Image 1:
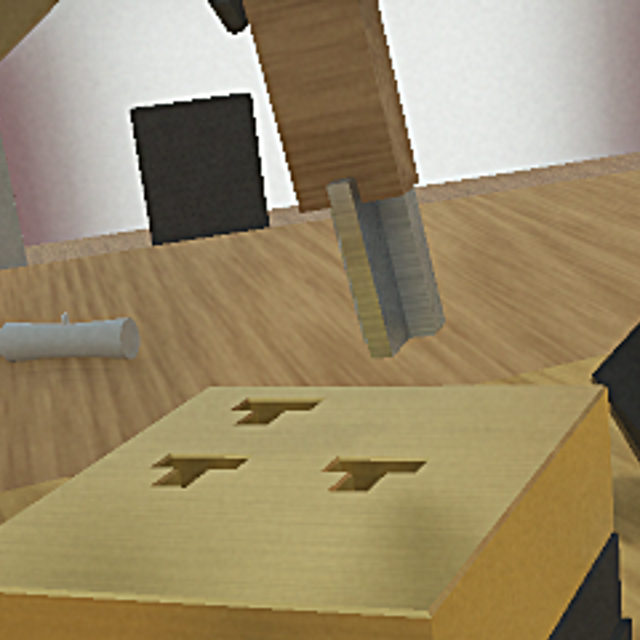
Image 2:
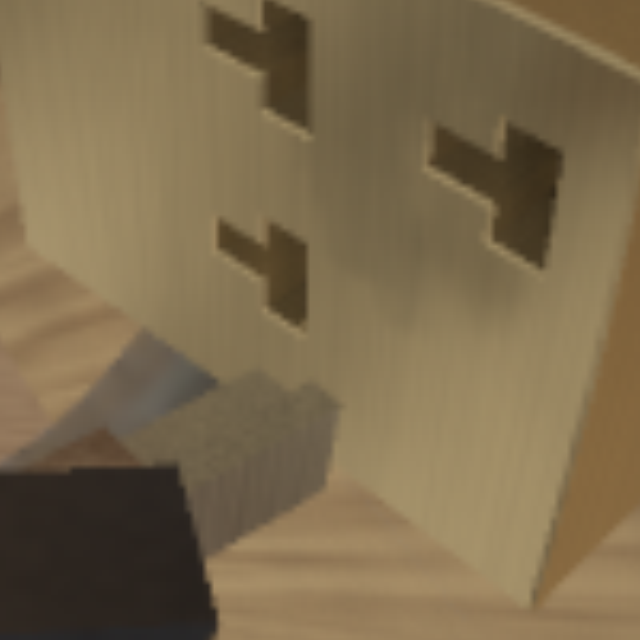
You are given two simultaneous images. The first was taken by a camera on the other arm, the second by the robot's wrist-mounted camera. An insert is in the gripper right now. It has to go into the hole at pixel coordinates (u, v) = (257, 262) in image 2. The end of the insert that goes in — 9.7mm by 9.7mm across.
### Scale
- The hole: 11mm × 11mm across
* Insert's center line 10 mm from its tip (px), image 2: (201, 464)
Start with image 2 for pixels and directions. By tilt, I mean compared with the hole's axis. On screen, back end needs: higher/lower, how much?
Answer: Lower, 8°
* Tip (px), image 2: (295, 411)
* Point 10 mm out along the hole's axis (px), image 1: (356, 389)
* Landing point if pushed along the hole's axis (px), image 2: (383, 341)
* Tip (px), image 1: (396, 343)
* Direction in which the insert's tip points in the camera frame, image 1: [0.25, 0.85, 0.47]
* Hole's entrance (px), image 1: (366, 473)
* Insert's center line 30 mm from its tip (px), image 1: (332, 88)
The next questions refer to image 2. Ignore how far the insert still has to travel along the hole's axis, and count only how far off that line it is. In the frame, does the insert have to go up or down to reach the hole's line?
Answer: It has to go up in the frame.
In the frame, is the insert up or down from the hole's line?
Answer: It's down from the line in the frame.
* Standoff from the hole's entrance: 11.2 mm
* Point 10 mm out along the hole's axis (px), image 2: (179, 319)
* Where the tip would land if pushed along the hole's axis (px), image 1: (405, 432)
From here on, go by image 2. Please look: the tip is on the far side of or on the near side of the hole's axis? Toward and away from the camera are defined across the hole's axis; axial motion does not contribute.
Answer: Near side
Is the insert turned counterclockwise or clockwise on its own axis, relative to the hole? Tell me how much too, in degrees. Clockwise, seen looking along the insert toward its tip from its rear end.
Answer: Clockwise, 1°
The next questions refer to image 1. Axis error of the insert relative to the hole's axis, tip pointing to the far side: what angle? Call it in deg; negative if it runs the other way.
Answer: 3
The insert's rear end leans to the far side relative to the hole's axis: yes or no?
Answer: No
